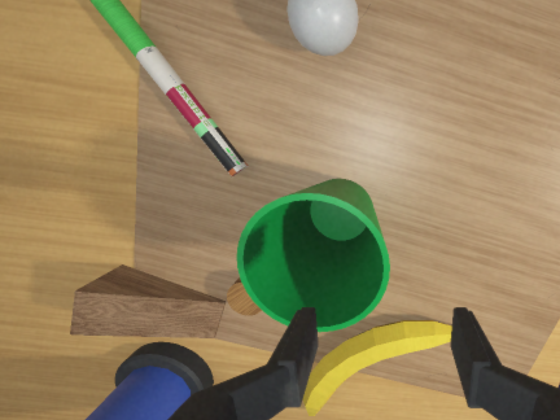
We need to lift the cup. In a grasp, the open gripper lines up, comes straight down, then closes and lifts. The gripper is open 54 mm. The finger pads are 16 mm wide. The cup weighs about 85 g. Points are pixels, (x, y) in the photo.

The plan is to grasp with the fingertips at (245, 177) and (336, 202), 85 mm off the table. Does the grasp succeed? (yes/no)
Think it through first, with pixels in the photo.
Way in: a finger hits the cup at (333, 199).
Answer: no
